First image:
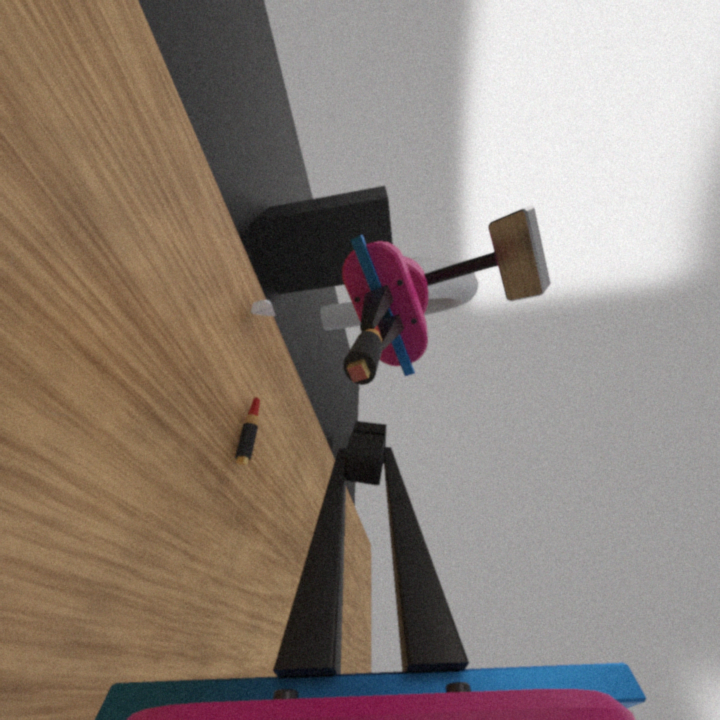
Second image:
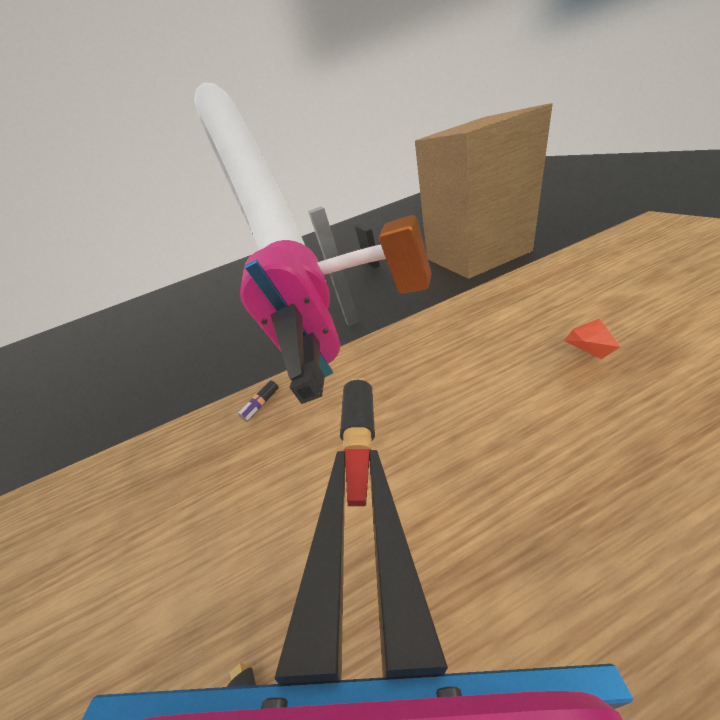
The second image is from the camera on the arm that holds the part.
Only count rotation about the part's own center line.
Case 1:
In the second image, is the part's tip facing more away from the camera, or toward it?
away
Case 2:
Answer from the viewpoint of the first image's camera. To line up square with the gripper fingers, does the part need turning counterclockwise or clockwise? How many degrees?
0.0°
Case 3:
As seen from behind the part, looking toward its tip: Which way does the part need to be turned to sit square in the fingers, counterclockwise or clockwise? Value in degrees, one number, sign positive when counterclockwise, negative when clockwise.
0.0
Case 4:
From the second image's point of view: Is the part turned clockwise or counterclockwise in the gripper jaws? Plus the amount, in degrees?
0.0°
